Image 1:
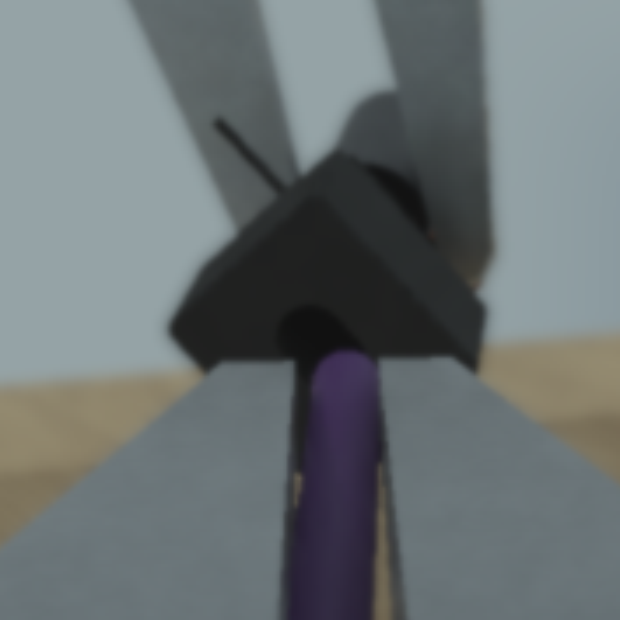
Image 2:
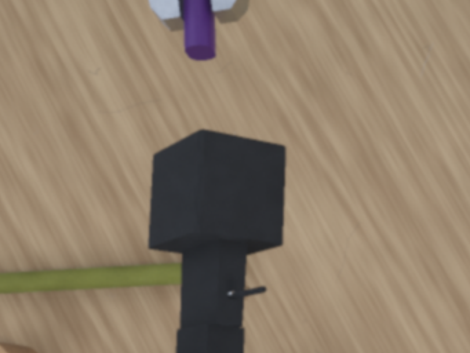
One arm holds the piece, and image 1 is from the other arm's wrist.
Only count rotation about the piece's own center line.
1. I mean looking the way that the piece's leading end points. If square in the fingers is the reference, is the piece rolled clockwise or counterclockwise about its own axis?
clockwise
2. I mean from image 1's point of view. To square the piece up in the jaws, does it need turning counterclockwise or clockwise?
clockwise
